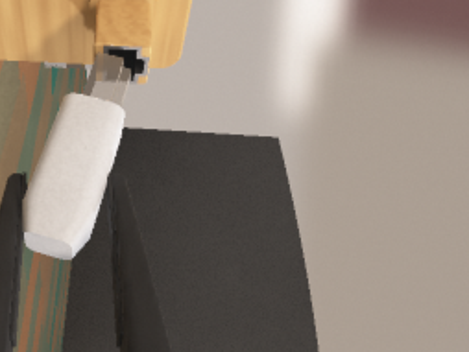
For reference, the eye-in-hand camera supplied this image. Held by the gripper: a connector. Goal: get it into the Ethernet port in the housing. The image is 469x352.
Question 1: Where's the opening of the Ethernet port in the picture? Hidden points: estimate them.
(121, 65)

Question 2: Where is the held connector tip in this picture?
(109, 69)

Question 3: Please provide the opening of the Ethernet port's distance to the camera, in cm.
13.1 cm

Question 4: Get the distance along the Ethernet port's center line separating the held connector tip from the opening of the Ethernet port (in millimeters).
1.7 mm

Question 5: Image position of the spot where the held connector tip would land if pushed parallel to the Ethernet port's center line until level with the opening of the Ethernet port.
(109, 64)

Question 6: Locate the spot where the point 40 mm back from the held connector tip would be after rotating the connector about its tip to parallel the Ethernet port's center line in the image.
(99, 216)

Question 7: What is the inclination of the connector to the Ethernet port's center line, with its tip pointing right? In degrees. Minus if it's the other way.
12

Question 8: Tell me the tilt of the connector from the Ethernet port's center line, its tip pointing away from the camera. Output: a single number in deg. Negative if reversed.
1

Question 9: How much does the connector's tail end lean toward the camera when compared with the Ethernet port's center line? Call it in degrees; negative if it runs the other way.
1
